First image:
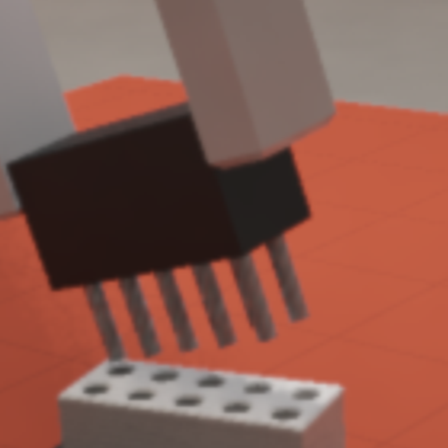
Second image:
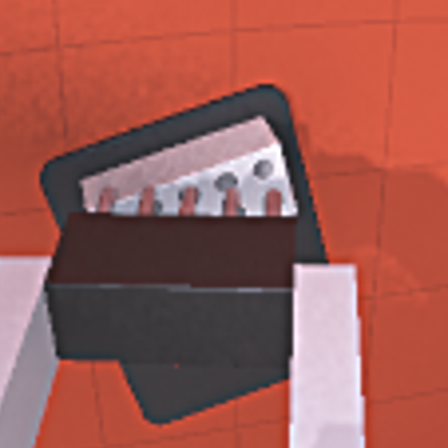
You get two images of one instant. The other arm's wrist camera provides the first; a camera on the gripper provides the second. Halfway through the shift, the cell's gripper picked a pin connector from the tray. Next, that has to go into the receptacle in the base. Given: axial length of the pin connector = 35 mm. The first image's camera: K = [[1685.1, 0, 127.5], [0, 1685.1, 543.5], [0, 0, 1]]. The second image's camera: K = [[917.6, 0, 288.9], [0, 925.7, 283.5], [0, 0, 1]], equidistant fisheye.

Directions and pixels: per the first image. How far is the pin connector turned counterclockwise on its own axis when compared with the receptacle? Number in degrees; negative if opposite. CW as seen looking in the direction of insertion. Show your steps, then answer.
Across its leading end, its midline runs from (128, 350) to (292, 327)
Matched to the receptacle, that would run from (113, 359) to (305, 317)
So it's rolled about 14° clockwise
Answer: -14
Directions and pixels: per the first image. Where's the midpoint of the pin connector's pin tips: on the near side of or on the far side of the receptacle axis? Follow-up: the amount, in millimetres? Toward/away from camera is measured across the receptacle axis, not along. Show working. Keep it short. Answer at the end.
The first image: leading end at (206, 339), receptacle at (199, 390)
The second image: leading end at (191, 211), receptacle at (195, 213)
Let g be the gap along the axis, d the offset away from the first image's camera, and s the offset to the right in the first image
s ≈ 1.5 mm
In the first image it looks 7.8 mm out along the axis: 0.93 g + 0.38 d = 7.8
In the second image it looks -0.6 mm out along the axis: 0.51 g - 0.78 d - 0.35 s = -0.6
Solving: g = 6.6 mm, d = 4.4 mm
Answer: 4.4 mm to the far side
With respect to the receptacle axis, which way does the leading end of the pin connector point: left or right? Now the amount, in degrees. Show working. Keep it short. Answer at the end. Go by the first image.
Leading end at (206, 339)
30 mm back along its center line: (142, 152)
If it were straight, that would be at (196, 146)
The difference has a component of 54.5 px left
At about 6.77 px/mm, that's 54.5 / 6.77 = 8.1 mm
Its rear end leans asin(8.1 / 30) = 16° that way, so its leading end points right
Answer: 16° right
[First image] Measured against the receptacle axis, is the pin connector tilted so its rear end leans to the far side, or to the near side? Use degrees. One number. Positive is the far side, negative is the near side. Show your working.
If it were straight, the pin connector would be seen about 70° from end-on
It's seen about 78° from end-on
Its rear end leans 78 - 70 = 8° to the far side, so its leading end points to the near side
Answer: 8
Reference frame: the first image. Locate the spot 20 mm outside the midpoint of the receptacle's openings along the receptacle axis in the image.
(192, 265)
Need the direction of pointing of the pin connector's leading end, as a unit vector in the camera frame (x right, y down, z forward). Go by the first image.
[0.33, 0.89, 0.30]
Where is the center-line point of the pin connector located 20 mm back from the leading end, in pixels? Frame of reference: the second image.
(179, 273)
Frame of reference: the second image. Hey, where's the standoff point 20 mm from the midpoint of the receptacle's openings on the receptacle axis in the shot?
(215, 265)
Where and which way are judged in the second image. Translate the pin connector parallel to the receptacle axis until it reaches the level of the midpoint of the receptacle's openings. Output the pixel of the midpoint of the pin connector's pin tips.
(185, 195)
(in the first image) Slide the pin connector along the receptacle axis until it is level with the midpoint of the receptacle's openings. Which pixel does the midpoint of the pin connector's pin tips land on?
(208, 379)
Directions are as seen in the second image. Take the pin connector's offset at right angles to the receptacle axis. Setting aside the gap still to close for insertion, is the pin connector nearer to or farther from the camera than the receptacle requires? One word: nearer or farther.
nearer
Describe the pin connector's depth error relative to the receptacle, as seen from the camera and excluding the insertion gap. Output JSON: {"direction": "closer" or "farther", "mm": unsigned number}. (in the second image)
{"direction": "closer", "mm": 4.7}
